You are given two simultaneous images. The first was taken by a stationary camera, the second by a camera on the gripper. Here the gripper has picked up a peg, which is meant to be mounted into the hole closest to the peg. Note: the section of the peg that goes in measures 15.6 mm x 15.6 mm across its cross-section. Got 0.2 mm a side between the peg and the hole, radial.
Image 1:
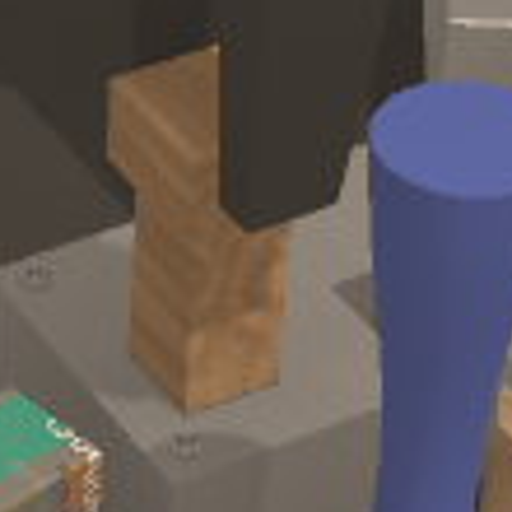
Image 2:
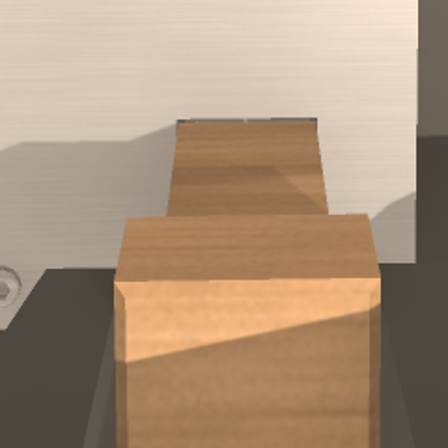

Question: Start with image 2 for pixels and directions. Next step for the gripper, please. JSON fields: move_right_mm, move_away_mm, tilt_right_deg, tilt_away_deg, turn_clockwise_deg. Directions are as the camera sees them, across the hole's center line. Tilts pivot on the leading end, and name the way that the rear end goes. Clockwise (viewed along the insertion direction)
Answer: {"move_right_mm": 0.0, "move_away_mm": -0.2, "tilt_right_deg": 0, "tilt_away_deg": 0, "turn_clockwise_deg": 0}
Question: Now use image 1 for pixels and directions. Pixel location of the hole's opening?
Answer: (203, 367)
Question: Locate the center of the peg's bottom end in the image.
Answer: (202, 366)
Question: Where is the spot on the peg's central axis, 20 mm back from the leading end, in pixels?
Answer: (210, 257)
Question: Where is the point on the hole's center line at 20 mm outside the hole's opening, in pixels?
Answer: (210, 257)
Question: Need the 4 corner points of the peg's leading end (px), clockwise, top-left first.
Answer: (128, 352), (219, 319), (277, 380), (184, 415)
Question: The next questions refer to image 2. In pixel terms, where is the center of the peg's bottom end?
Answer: (247, 187)
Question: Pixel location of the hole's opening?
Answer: (247, 185)
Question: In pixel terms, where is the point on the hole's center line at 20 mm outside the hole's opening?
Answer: (247, 260)
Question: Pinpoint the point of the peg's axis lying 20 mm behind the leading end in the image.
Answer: (247, 262)
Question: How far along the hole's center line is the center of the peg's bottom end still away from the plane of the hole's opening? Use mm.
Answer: 0.2 mm
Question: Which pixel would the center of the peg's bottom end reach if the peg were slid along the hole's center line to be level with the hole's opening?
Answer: (247, 187)
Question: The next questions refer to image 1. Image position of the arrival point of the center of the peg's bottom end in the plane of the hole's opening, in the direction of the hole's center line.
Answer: (202, 367)
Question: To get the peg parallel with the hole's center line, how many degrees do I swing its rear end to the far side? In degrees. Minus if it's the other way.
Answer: 0.0
